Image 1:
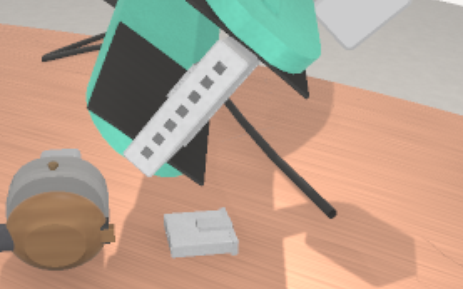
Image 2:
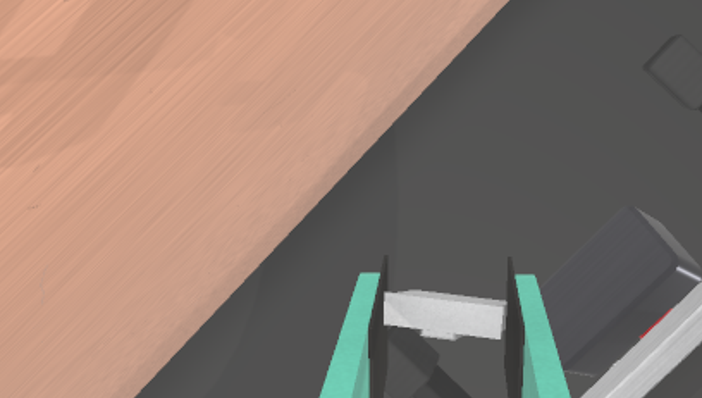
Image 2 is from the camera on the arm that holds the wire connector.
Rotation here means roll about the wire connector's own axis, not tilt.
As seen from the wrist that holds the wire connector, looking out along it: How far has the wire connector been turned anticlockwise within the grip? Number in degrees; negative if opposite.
-6
